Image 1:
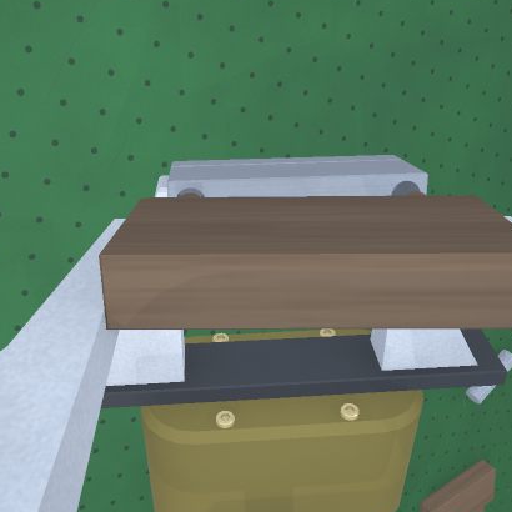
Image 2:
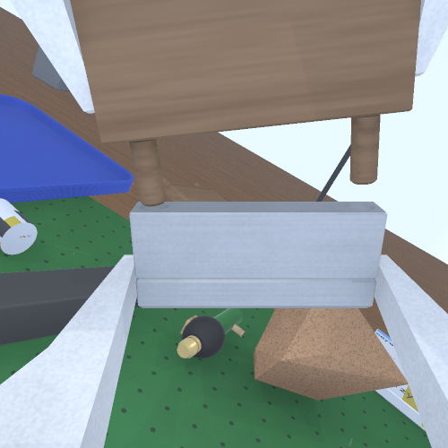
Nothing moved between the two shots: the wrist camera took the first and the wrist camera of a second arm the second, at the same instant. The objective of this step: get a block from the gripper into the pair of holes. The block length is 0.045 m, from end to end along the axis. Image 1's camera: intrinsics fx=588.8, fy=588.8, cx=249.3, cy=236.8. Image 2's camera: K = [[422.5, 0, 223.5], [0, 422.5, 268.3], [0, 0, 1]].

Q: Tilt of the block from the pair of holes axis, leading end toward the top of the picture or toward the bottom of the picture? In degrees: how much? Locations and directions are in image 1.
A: up, 1°

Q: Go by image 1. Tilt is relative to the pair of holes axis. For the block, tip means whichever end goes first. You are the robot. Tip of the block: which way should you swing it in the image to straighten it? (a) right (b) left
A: b

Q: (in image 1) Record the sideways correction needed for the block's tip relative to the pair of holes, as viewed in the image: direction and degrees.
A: Left, 6°
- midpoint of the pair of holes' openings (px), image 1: [299, 199]
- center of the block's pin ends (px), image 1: [302, 204]
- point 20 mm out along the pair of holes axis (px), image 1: [317, 226]
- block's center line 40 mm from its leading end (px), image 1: [318, 280]
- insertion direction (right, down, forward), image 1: [-0.08, -0.31, 0.95]
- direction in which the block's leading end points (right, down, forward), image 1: [0.02, -0.33, 0.94]
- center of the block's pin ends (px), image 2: [257, 192]
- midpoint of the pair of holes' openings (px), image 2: [257, 206]
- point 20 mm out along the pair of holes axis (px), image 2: [260, 111]
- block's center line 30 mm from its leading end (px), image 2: [246, 38]
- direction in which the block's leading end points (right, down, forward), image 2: [0.10, 0.90, 0.42]
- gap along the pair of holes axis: 3.2 mm
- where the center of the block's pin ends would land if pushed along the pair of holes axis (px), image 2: [257, 206]
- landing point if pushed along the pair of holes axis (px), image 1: [299, 200]

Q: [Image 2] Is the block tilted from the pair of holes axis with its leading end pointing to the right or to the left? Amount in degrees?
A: right, 6°
